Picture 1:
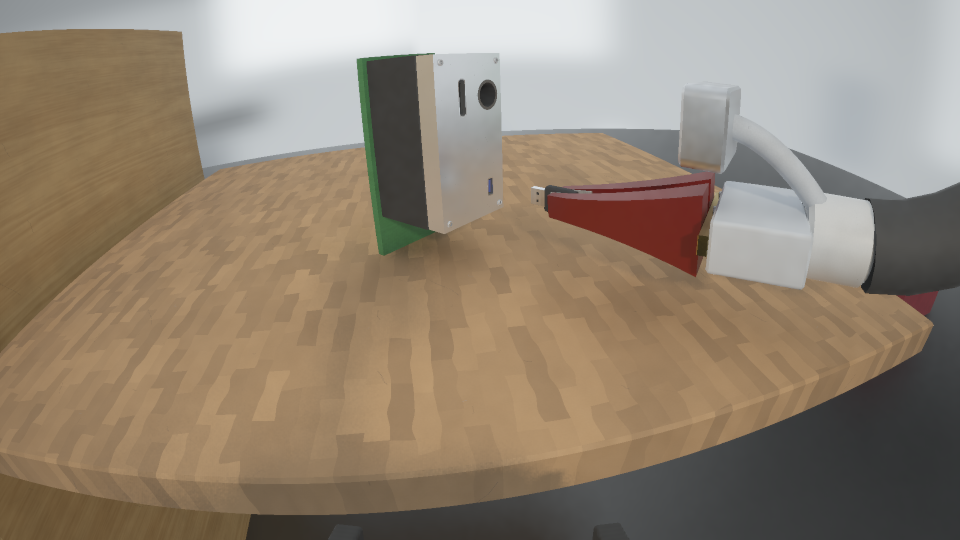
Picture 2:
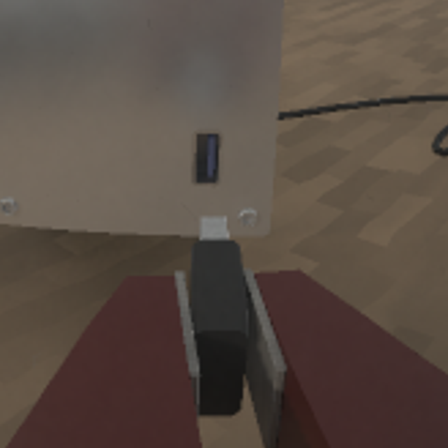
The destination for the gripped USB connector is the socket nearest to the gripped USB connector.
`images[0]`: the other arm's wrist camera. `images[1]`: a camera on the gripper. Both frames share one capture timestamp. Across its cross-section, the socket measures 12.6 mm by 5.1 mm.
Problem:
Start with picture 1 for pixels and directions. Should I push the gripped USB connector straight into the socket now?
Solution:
Yes. It's lined up and straight, so slide it straight in.
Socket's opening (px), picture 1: (490, 186)
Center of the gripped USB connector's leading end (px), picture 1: (532, 194)
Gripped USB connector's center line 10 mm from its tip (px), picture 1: (544, 197)
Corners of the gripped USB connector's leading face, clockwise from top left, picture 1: (530, 187), (534, 185), (534, 202), (530, 203)
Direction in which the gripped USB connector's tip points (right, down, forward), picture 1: [-0.77, -0.27, 0.58]
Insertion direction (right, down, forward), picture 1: [-0.77, -0.27, 0.58]
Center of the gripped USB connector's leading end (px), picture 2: (212, 245)
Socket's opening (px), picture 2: (207, 158)
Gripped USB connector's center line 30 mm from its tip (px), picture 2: (217, 355)
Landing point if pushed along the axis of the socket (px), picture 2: (207, 158)
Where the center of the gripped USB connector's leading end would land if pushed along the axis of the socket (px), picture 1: (490, 186)

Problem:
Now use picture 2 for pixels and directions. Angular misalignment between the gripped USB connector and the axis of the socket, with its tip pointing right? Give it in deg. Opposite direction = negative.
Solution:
0
